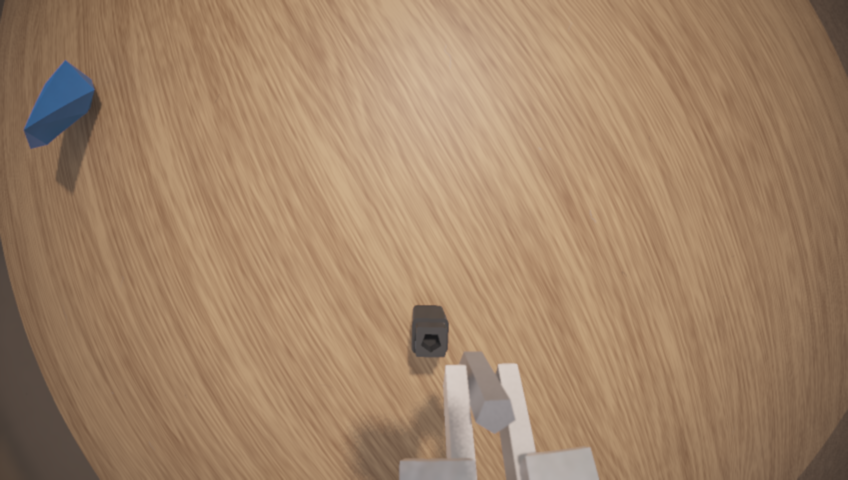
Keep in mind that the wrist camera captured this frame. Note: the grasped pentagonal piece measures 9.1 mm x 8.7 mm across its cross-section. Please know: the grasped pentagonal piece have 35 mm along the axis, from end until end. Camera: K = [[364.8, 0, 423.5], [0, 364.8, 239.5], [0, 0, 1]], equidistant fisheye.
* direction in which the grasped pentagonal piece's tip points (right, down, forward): [-0.03, -0.01, 1.00]
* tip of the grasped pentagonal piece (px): (472, 363)
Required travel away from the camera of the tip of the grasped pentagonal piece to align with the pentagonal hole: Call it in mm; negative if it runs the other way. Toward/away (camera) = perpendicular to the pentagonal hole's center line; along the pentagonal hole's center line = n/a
5.9
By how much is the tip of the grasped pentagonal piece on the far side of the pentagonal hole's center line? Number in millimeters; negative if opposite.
-5.9
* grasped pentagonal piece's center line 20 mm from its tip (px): (484, 388)
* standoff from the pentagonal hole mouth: 56.1 mm
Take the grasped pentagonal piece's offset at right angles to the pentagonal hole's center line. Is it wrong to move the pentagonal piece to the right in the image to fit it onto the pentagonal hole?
Yes
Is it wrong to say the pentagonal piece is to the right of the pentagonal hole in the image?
No
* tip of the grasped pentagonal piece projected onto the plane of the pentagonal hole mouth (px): (453, 323)
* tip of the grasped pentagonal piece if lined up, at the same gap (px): (438, 391)
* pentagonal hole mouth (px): (431, 342)
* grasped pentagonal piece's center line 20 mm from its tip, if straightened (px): (483, 388)
